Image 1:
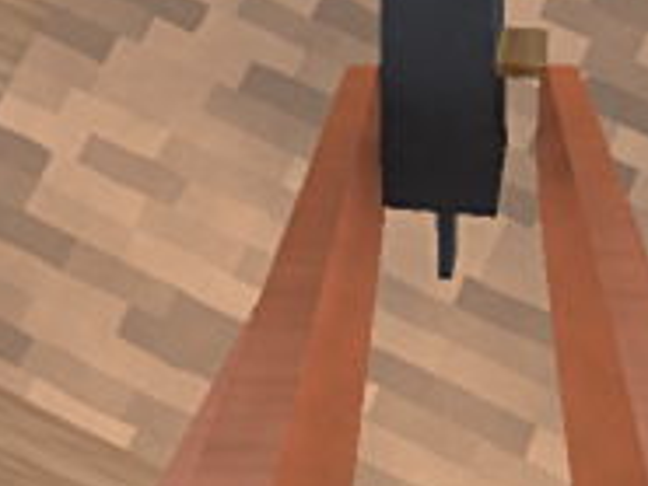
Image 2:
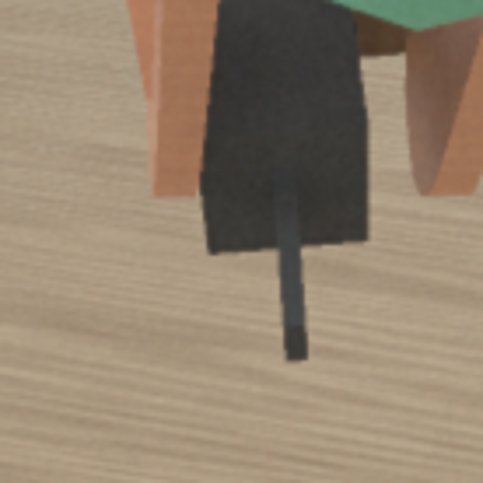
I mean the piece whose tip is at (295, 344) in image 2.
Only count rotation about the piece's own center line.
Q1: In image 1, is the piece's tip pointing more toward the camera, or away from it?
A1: Away

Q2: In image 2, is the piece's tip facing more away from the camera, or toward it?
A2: Toward
